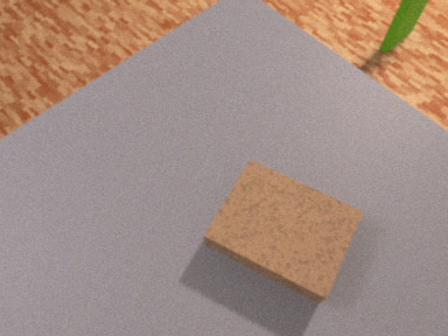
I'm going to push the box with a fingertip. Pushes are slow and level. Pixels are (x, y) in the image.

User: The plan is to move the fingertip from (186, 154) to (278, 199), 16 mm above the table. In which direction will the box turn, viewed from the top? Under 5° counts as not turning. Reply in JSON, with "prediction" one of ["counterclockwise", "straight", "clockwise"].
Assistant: {"prediction": "clockwise"}
